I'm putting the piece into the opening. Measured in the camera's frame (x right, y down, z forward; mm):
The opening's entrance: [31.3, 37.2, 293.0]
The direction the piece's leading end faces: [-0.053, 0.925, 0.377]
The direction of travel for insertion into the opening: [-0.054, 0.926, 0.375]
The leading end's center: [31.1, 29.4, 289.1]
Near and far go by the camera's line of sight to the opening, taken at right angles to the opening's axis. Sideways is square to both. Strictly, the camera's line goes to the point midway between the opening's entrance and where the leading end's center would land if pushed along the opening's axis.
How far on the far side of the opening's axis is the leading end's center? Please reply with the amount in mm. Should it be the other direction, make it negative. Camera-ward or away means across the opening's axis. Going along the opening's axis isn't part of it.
-0.8
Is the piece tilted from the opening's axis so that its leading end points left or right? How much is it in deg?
0°
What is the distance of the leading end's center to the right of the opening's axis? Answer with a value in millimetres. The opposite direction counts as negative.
-0.6
